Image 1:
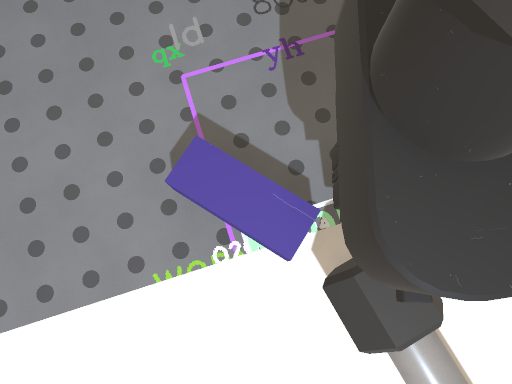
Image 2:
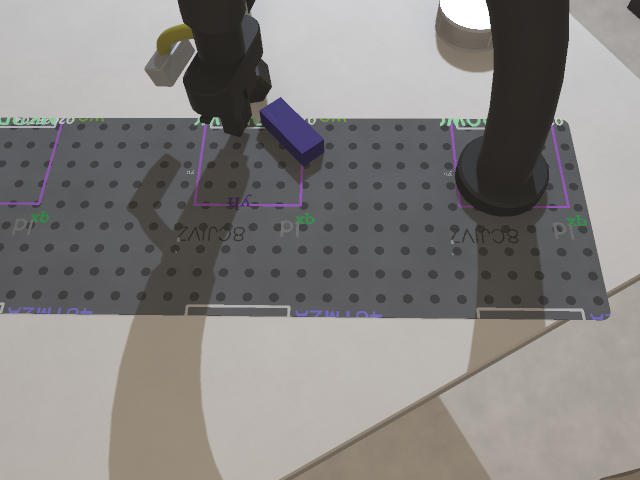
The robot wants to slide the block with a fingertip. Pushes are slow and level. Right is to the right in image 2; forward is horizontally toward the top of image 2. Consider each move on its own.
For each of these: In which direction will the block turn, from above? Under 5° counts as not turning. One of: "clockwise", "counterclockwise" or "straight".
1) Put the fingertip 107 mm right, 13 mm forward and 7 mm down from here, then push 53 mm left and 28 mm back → clockwise
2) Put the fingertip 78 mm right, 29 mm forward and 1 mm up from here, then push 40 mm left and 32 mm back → counterclockwise
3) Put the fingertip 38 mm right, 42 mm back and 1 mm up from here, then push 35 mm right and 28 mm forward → counterclockwise
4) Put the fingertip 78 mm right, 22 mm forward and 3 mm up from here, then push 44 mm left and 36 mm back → counterclockwise
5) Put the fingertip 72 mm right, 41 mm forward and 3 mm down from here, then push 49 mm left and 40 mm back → counterclockwise
